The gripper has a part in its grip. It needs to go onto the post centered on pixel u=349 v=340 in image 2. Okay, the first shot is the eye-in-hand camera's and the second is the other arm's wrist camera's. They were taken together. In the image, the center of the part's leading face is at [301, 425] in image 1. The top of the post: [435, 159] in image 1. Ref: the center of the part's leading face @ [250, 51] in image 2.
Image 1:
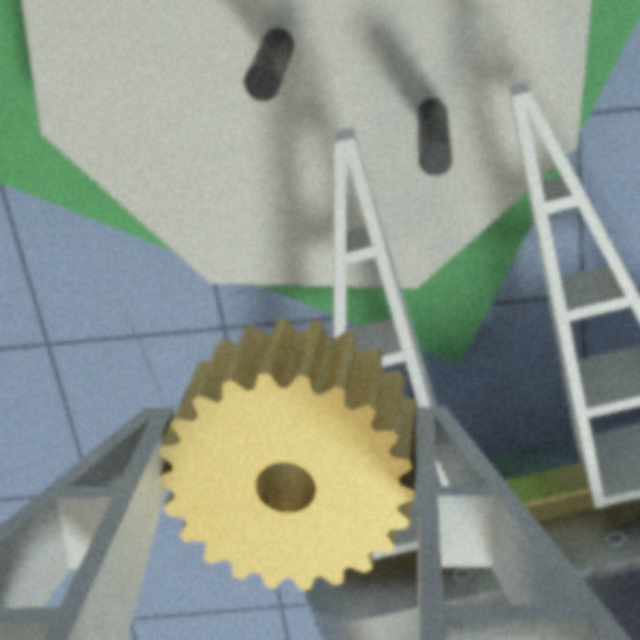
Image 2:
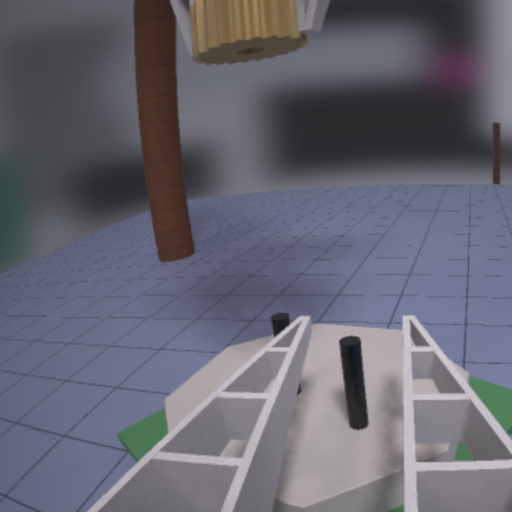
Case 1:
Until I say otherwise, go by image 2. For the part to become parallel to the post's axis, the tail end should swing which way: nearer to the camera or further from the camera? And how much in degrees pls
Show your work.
Leading end at [250, 51]
10 mm back along its center line: [247, 15]
If it were straight, that would be at [249, 15]
The difference has a component of 0.2 px further from the camera
At about 0.99 px/mm, that's 0.2 / 0.99 = 0.2 mm
Its tail end leans asin(0.2 / 10) = 1° that way, so its leading end points nearer to the camera
=> 1° nearer
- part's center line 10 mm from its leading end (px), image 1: [290, 467]
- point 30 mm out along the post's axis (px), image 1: [439, 216]
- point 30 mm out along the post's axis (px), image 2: [340, 241]
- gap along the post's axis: 83.8 mm
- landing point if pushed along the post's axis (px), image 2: [283, 347]
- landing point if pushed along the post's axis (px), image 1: [336, 199]

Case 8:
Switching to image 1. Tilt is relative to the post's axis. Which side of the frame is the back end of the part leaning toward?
Left
